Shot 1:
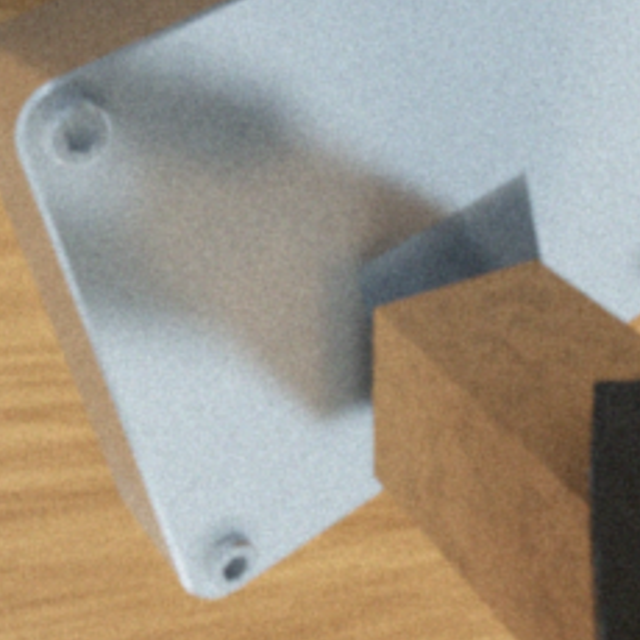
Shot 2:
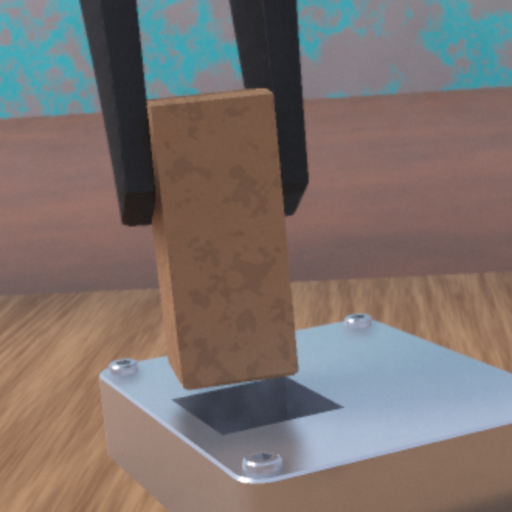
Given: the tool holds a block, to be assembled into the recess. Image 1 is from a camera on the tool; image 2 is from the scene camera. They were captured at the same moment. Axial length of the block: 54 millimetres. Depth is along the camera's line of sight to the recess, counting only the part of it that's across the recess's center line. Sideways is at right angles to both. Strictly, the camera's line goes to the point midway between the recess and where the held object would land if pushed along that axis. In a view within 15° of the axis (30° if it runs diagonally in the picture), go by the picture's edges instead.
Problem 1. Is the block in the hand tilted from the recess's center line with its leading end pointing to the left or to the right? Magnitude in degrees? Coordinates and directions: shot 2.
1° right

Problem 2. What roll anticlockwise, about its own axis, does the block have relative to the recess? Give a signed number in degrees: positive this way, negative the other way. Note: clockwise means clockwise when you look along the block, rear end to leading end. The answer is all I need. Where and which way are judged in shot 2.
-14

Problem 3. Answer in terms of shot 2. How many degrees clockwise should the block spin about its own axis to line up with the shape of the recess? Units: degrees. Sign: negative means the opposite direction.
-14

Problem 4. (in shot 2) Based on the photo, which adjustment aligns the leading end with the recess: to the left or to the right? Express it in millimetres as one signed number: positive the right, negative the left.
4.2

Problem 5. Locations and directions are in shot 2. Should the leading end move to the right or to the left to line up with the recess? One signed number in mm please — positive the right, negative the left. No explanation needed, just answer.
4.2

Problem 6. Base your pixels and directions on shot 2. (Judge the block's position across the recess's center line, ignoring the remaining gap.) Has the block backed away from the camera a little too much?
Yes

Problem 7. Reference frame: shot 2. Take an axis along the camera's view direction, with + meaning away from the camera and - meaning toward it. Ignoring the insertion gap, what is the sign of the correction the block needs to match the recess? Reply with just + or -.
-

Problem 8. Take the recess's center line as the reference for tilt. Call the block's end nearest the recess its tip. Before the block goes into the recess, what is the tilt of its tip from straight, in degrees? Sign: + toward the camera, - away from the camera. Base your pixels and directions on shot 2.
+3°
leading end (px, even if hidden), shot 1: (451, 362)
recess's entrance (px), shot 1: (462, 303)
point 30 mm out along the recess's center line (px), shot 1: (639, 430)
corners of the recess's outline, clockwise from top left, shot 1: (355, 271), (525, 170), (554, 332), (398, 436)
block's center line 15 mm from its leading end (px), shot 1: (528, 432)
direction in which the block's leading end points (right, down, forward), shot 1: [-0.48, -0.29, 0.83]
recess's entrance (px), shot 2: (255, 403)
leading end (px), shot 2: (231, 371)
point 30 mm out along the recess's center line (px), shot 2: (244, 252)
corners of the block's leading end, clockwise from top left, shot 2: (173, 367), (271, 353), (293, 375), (187, 390)
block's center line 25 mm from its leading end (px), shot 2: (218, 245)
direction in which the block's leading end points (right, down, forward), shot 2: [0.10, 0.97, 0.24]
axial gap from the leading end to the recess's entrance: 5.4 mm
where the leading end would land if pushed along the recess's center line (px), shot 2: (233, 397)
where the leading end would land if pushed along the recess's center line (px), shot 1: (424, 341)
